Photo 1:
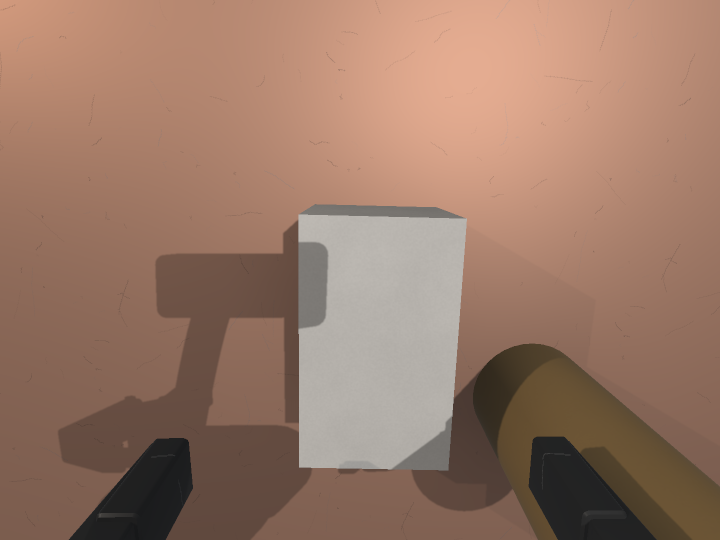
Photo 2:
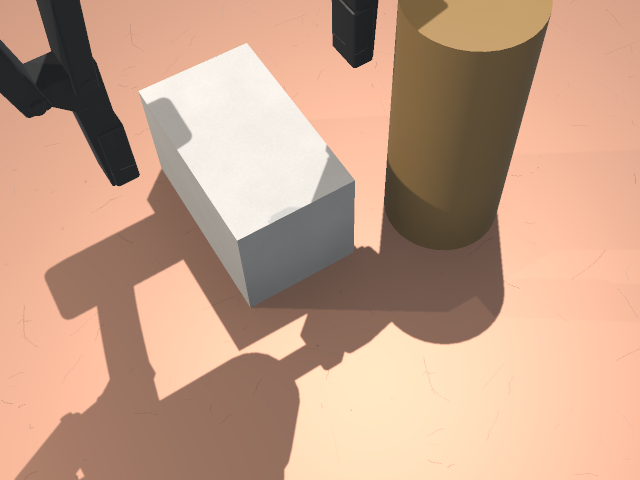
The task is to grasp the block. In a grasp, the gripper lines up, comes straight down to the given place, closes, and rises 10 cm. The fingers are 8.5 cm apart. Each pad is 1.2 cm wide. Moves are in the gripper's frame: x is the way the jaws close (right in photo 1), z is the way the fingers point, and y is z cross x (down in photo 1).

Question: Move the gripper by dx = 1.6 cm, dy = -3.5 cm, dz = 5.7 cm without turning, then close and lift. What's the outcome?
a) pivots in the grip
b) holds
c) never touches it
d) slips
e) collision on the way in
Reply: b

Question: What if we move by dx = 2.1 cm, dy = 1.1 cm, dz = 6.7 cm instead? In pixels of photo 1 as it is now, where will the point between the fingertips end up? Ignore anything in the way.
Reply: [410, 383]

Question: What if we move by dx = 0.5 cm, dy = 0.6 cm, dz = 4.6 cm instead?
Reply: [373, 395]
